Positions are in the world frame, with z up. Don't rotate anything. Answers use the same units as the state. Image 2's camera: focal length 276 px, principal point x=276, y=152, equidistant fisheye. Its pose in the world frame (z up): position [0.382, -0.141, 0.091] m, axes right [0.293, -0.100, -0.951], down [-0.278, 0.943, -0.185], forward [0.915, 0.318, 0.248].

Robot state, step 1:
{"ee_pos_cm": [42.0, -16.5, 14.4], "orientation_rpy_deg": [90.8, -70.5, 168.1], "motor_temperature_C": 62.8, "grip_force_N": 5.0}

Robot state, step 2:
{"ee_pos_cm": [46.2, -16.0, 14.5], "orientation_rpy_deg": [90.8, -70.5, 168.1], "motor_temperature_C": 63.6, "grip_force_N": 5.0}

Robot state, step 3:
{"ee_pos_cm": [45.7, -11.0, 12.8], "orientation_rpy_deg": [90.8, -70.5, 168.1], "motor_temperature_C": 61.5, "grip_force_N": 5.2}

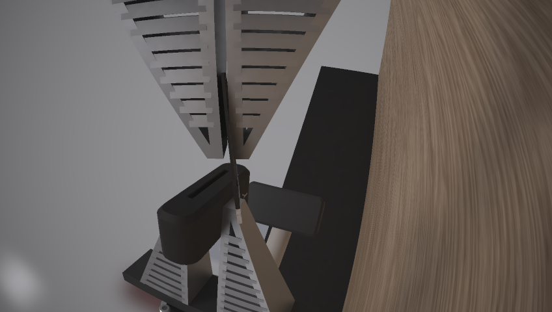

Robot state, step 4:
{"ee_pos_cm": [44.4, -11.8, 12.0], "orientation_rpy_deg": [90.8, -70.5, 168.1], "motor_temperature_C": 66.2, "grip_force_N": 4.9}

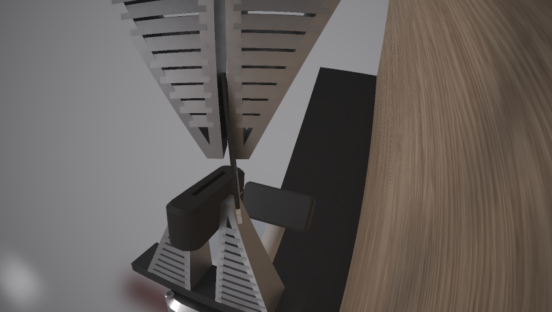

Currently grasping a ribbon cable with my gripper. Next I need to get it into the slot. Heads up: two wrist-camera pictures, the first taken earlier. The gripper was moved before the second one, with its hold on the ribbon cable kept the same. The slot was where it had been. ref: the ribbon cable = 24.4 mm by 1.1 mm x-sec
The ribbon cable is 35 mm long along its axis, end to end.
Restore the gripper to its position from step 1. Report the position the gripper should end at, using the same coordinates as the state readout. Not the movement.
[42.0, -16.5, 14.4]
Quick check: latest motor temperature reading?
66.2 C
